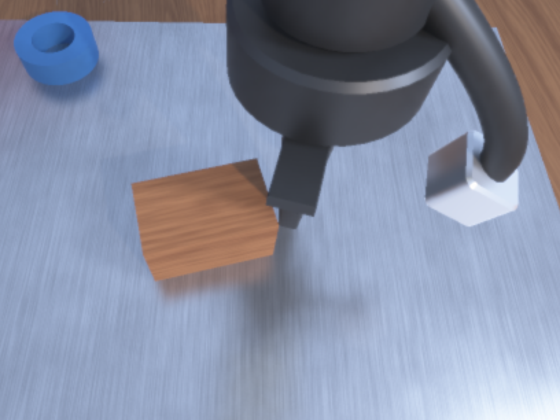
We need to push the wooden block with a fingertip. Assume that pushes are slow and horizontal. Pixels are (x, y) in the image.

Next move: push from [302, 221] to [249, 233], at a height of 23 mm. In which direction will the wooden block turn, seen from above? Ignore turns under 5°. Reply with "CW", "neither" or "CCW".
CW
